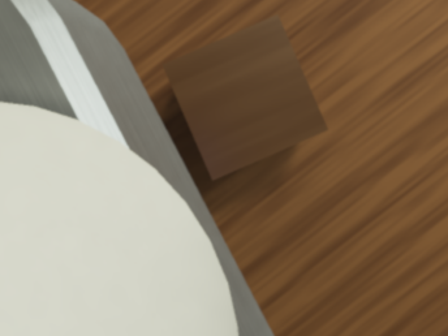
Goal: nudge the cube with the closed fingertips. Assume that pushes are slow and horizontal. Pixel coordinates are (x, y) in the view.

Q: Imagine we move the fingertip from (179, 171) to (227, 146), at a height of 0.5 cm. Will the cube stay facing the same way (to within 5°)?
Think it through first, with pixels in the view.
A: In the view, it goes mostly right.
The center of mass is at (245, 98).
The push's line passes below the center of mass.
Pushing right, below the center of mass, turns it counterclockwise.
Answer: No
